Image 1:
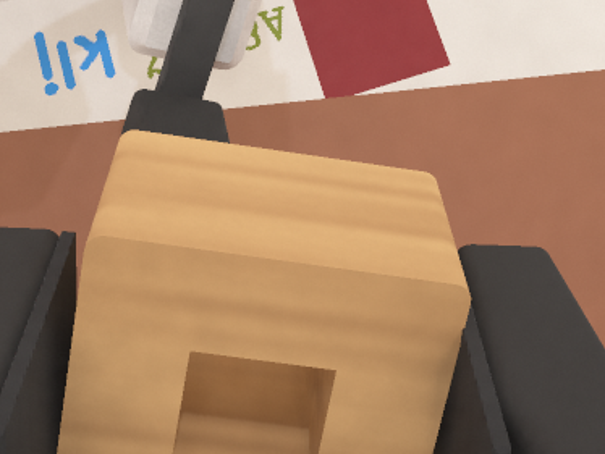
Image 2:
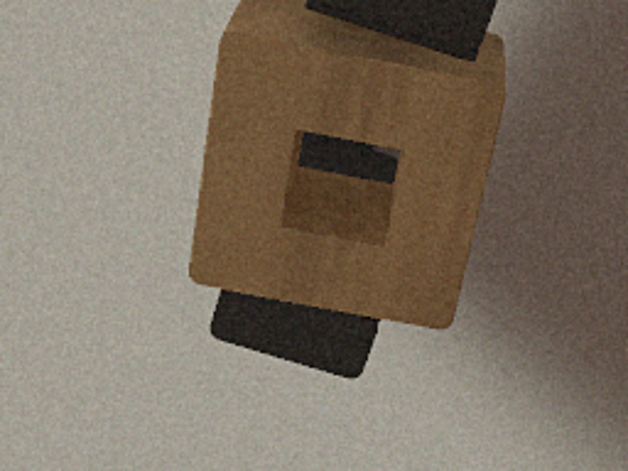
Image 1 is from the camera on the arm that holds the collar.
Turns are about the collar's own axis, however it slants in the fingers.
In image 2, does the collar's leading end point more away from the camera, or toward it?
Toward
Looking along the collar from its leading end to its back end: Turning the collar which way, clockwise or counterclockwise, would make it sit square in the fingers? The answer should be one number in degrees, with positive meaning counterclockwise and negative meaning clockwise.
-7
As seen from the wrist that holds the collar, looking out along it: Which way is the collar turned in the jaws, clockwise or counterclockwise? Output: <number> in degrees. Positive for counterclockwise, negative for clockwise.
-7
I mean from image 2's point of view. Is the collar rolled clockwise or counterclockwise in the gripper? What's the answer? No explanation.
Counterclockwise
